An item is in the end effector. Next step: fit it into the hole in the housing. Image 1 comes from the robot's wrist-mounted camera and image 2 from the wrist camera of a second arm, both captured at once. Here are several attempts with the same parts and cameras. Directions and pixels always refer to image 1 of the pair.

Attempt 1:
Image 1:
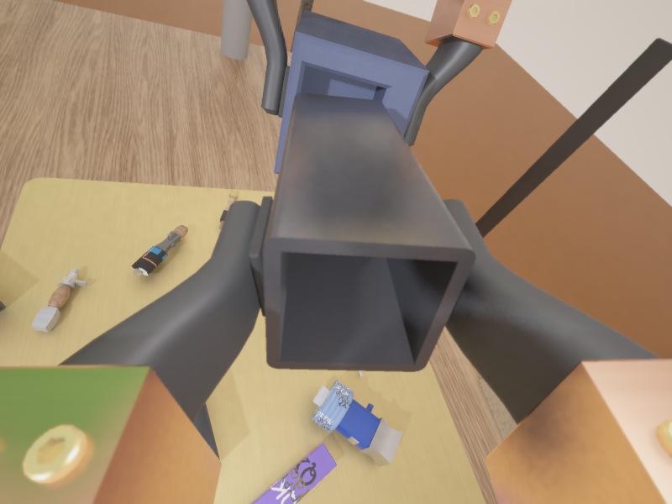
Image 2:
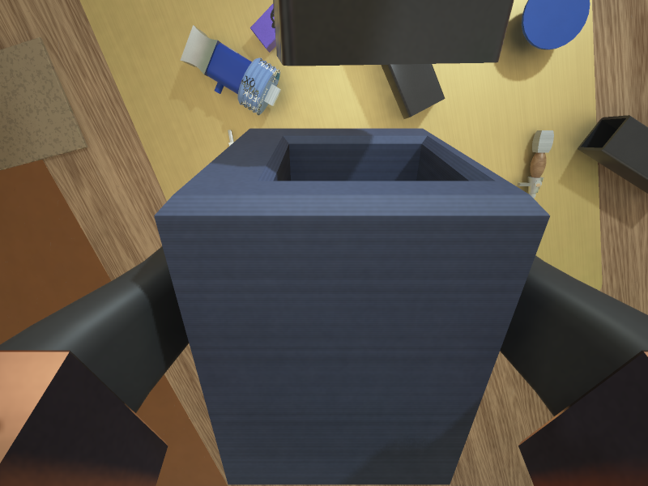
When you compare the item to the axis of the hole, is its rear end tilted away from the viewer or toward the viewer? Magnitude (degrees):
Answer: Toward, 3°

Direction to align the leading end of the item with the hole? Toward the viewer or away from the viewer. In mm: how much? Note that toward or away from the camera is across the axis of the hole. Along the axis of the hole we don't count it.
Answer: Toward, 2.0 mm

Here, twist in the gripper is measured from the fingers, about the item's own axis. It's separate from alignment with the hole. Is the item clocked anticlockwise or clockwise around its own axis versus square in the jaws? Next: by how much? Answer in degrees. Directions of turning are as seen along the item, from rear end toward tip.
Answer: Clockwise, 6°
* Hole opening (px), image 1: (336, 120)
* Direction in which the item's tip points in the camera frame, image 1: [-0.04, -0.61, 0.79]

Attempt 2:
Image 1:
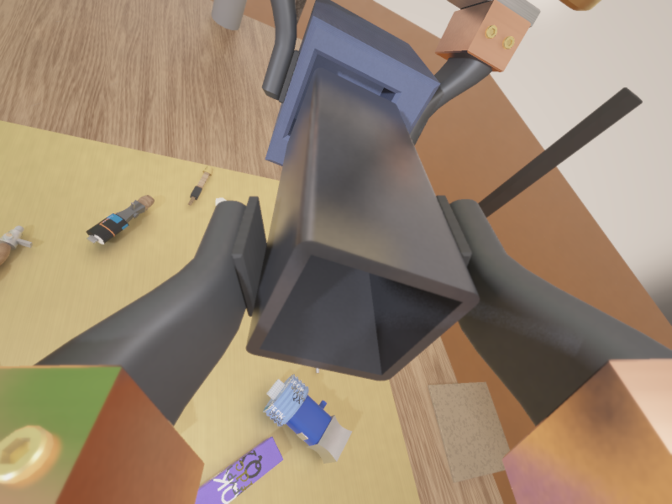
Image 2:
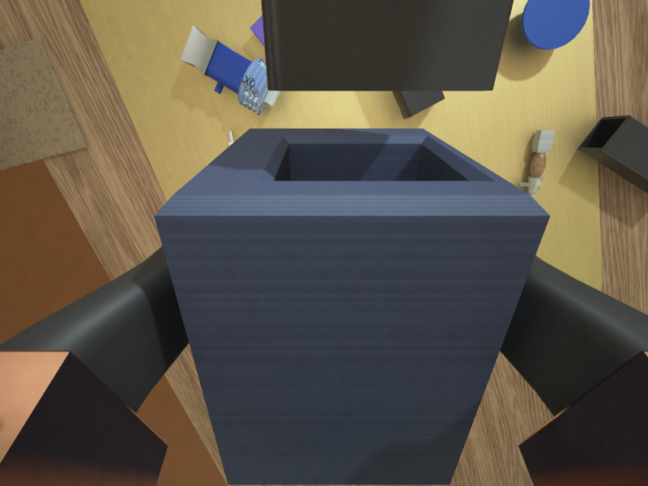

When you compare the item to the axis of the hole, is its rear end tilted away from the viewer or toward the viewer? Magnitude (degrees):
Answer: 0°

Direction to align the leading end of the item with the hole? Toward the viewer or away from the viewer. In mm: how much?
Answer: Away, 0.1 mm

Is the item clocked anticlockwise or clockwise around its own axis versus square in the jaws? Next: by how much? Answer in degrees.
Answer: Clockwise, 24°
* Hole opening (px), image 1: (339, 116)
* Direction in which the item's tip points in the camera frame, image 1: [-0.01, -0.68, 0.73]

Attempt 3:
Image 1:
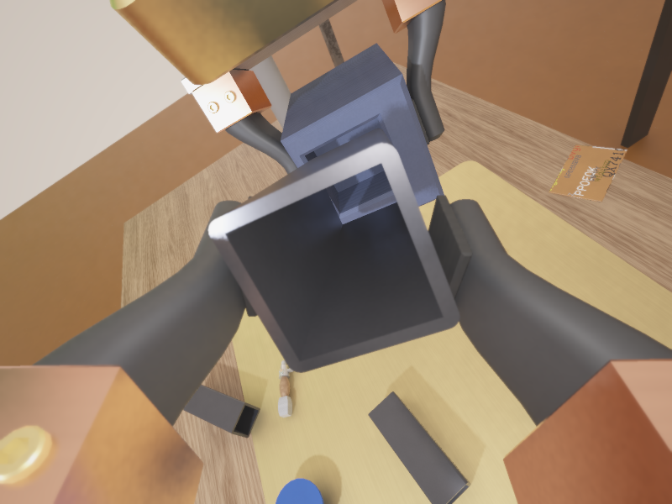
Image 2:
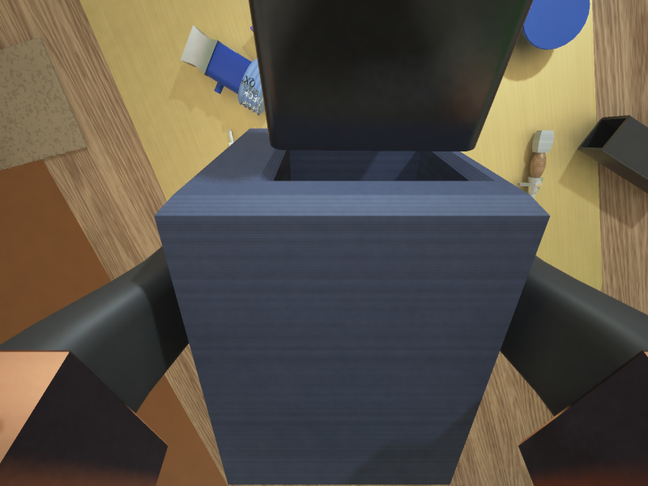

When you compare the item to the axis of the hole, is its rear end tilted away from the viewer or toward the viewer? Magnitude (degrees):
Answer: Toward, 20°

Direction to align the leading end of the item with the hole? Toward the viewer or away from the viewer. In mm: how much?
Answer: Away, 0.1 mm

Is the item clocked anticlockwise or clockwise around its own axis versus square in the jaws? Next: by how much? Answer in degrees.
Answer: Anticlockwise, 25°
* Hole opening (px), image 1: (357, 172)
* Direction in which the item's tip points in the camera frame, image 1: [0.11, -0.37, 0.92]
